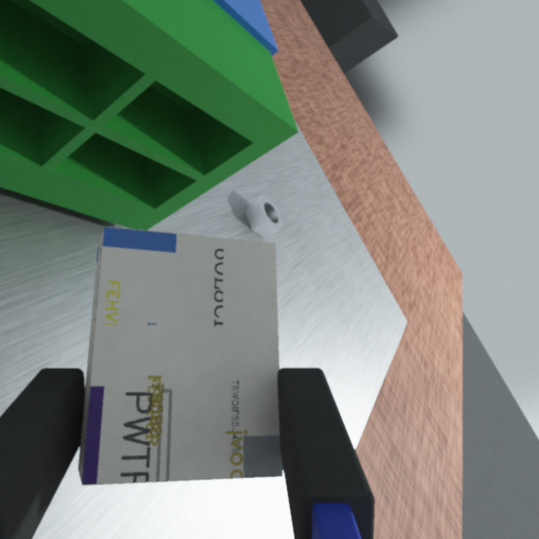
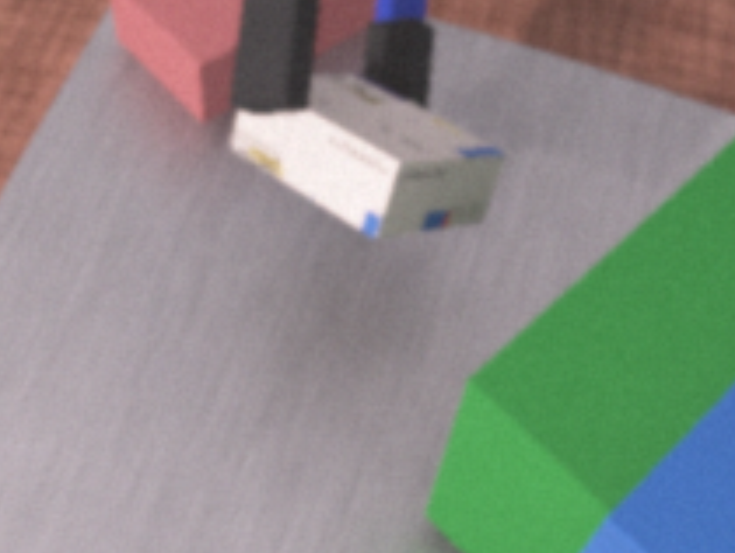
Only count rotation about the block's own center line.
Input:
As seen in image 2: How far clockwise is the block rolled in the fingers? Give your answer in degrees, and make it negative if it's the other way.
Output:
-20
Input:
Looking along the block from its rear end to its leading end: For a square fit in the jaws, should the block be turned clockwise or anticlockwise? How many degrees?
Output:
20° anticlockwise
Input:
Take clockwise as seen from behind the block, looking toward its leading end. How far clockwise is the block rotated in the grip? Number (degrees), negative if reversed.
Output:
20
